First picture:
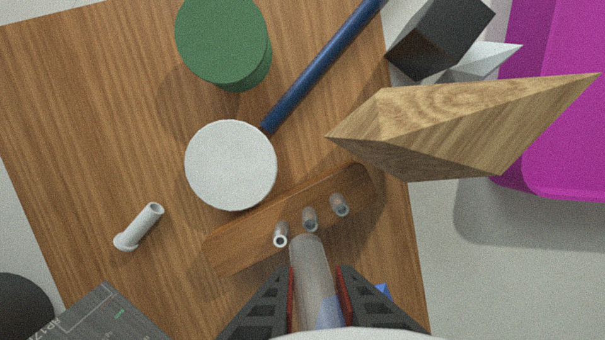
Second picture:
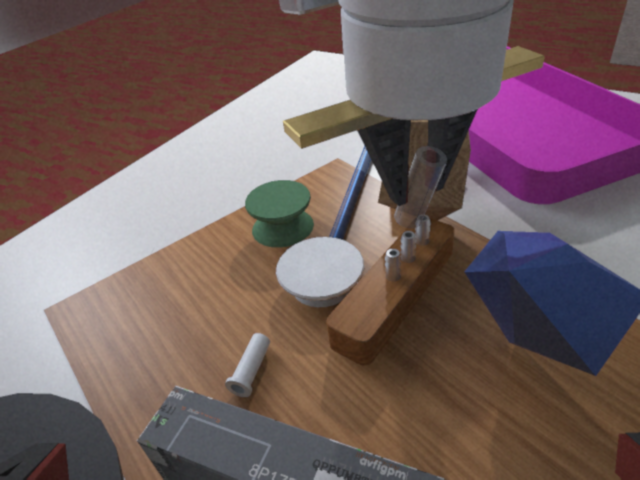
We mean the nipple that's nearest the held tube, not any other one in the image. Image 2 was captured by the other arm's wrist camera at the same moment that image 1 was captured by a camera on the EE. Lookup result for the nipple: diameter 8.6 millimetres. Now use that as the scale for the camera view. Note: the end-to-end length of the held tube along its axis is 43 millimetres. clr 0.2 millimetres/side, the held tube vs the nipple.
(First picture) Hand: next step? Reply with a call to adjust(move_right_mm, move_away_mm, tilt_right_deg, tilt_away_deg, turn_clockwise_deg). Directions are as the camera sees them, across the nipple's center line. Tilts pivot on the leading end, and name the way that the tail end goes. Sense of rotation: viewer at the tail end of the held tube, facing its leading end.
adjust(3.4, -3.0, -5, -15, 0)

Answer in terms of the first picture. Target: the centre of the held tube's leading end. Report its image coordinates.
x=305, y=246

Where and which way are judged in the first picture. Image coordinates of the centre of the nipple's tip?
x=310, y=225

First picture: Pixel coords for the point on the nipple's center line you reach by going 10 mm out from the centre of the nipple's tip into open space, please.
x=311, y=234

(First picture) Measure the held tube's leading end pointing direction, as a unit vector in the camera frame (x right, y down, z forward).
[-0.13, -0.40, 0.91]

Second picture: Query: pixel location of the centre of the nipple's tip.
x=408, y=234

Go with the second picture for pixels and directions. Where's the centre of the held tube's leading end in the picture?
x=407, y=218

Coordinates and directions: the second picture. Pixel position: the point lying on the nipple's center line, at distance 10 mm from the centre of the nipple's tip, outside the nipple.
x=408, y=220

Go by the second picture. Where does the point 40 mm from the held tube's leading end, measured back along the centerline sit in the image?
x=429, y=161

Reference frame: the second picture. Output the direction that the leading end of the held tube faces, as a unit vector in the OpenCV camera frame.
[-0.12, 0.63, 0.77]

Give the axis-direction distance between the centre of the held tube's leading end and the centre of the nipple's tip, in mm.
15.0 mm

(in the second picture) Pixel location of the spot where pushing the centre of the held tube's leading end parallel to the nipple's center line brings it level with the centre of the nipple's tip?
x=407, y=240

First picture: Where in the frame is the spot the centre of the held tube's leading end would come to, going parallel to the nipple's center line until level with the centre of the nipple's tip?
x=304, y=231
